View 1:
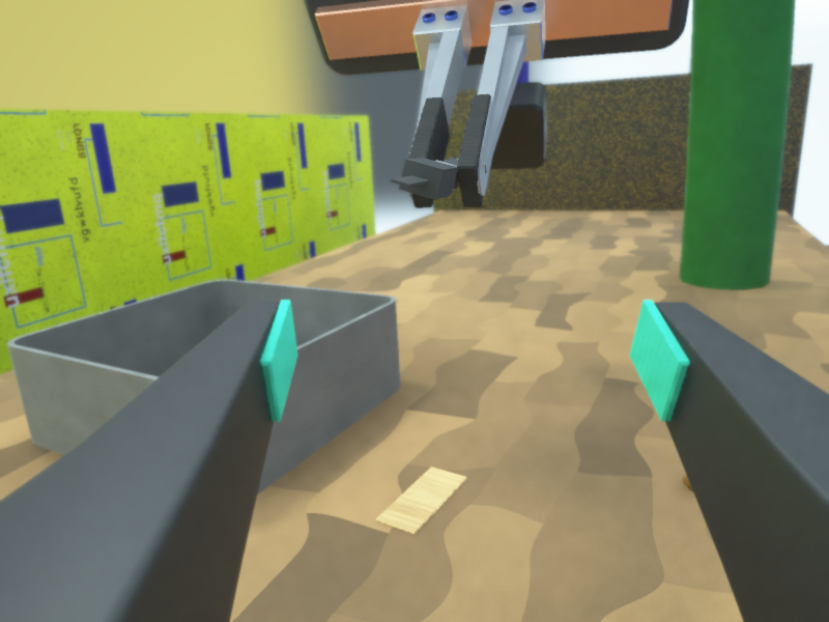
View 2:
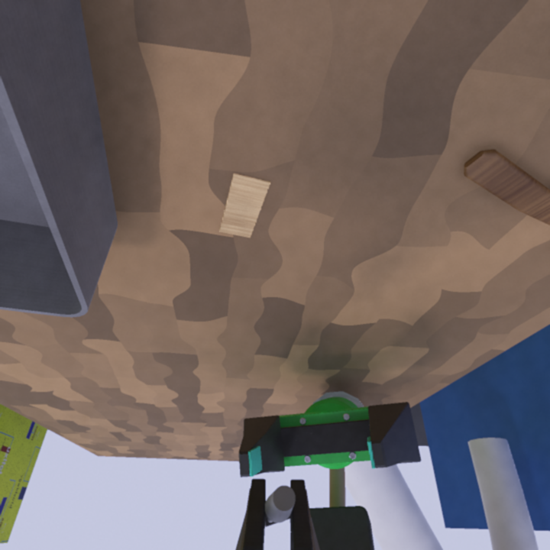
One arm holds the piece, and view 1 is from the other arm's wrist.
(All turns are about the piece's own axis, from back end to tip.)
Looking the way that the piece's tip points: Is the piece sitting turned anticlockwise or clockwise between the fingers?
Anticlockwise
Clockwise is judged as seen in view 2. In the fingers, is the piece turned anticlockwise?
Yes
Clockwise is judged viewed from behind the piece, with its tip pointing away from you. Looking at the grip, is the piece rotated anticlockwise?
Yes
